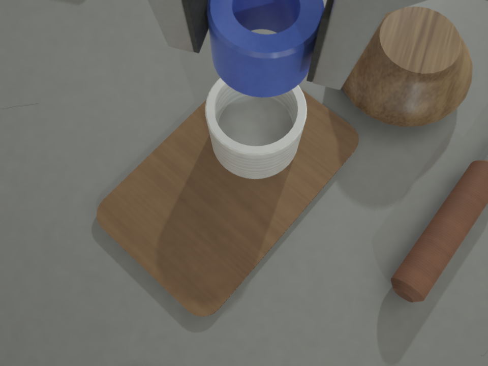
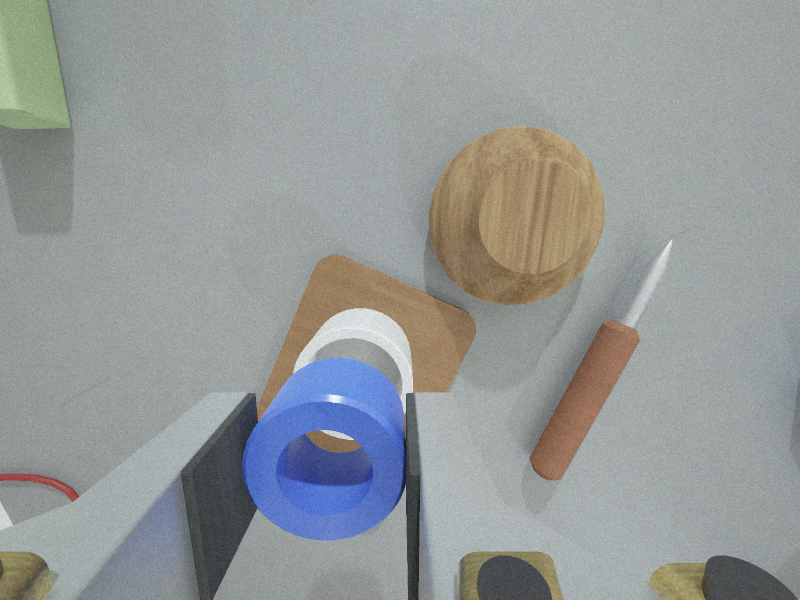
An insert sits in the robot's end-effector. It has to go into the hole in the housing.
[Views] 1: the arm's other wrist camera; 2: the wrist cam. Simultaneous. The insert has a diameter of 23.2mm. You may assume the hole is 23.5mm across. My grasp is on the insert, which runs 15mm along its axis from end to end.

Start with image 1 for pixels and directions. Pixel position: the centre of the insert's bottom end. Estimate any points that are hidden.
(262, 53)

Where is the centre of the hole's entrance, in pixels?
(255, 107)

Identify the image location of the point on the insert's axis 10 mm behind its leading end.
(264, 22)

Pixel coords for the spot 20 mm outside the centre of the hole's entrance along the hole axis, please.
(257, 64)

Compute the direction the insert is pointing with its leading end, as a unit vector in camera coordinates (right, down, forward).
[-0.02, 0.30, 0.95]

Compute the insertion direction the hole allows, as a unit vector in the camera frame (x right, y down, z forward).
[0.01, 0.31, 0.95]

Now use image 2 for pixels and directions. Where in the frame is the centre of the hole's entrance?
(352, 386)

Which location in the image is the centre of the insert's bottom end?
(339, 419)

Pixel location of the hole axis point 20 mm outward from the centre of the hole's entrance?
(338, 433)

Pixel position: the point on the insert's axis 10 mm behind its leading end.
(330, 453)

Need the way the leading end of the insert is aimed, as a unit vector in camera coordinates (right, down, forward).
[-0.03, -0.20, 0.98]

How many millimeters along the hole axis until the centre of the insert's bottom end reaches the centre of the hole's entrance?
20.3 mm

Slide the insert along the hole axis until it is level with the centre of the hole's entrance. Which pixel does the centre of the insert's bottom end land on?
(353, 374)

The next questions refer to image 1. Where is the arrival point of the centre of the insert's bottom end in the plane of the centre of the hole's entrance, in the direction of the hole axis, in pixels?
(259, 99)

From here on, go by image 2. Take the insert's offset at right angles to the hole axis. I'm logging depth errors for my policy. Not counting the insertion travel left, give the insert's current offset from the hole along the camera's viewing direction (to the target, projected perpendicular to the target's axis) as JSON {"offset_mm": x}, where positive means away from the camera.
{"offset_mm": -2.9}
